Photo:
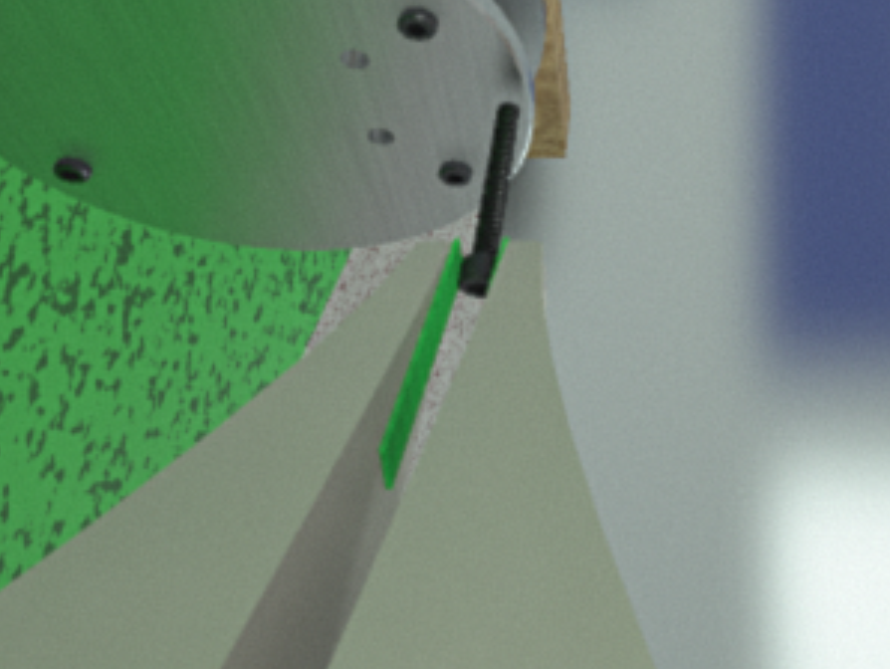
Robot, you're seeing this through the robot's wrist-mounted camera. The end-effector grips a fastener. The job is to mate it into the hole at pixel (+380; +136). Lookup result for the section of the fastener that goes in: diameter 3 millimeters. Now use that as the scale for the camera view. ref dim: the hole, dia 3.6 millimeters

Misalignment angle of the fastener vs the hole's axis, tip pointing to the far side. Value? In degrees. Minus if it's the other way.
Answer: 1

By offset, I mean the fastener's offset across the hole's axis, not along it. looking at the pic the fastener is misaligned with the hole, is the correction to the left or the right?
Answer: to the left

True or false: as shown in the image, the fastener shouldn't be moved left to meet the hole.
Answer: False

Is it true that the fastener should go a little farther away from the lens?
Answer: Yes
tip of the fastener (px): (508, 108)
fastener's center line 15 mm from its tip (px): (491, 213)
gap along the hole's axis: 2.1 mm
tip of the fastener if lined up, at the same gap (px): (377, 149)
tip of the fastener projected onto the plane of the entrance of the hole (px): (511, 95)
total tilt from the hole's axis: 1 deg
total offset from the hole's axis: 20.1 mm
